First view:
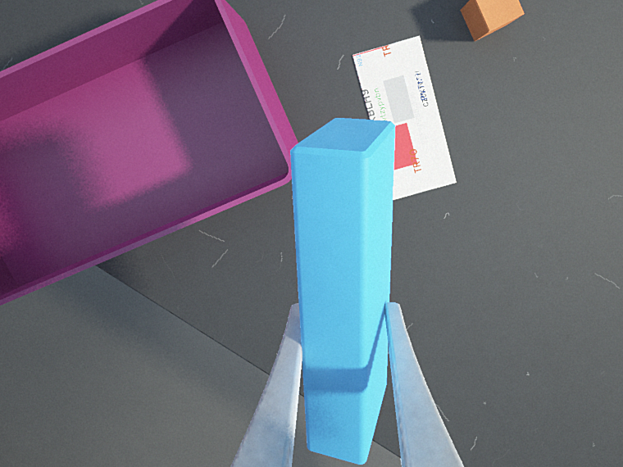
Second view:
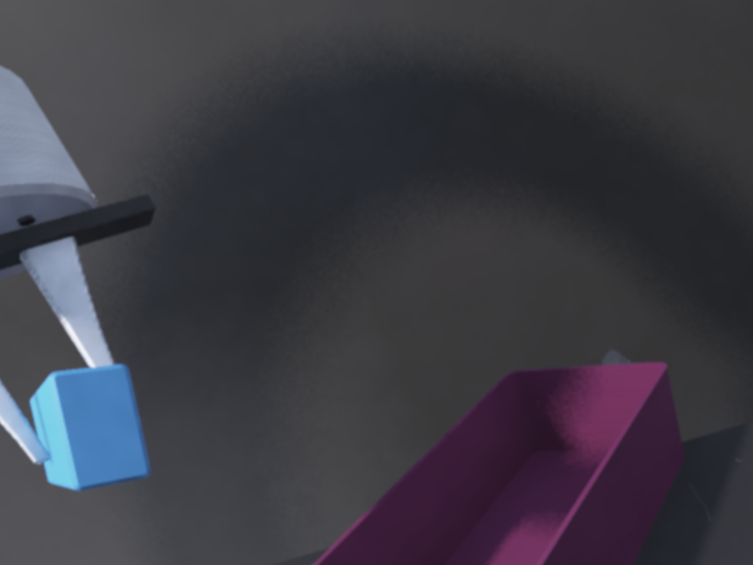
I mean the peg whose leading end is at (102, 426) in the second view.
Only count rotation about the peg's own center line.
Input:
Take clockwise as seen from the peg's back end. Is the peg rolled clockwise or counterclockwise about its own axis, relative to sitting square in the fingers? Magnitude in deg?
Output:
counterclockwise, 17°
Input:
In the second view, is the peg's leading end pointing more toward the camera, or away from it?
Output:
toward
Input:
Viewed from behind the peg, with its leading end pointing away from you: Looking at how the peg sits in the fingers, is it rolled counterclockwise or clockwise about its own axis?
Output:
counterclockwise
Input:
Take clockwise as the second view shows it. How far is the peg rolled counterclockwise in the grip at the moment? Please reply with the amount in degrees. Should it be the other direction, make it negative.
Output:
-17
